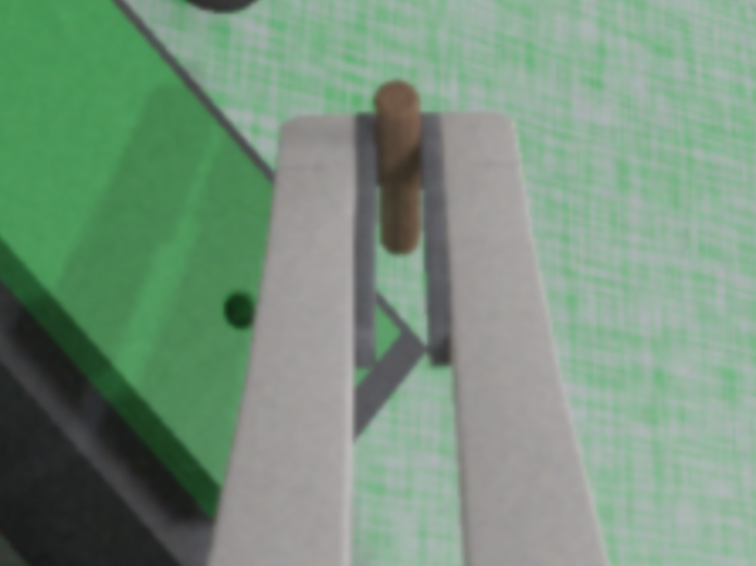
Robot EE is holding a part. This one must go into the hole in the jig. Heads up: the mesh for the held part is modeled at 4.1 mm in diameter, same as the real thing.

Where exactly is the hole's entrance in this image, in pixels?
[240, 310]
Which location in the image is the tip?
[399, 240]
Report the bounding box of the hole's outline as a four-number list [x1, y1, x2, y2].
[224, 292, 256, 328]
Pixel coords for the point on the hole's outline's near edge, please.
[226, 317]
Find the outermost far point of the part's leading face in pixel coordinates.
[415, 228]
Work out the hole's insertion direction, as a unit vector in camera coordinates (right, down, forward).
[-0.49, 0.39, 0.78]
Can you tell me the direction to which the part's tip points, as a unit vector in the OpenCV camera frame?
[0.04, 0.62, 0.79]
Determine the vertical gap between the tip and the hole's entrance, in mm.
40
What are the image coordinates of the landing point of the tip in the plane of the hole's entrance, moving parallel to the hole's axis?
[225, 327]
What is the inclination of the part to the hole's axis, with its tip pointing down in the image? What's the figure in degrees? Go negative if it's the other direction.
26
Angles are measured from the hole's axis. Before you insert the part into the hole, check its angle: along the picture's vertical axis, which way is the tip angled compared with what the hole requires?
Down
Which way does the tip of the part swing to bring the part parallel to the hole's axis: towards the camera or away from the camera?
Towards
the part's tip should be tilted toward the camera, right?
yes
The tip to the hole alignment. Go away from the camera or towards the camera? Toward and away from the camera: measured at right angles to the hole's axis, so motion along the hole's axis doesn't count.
Away
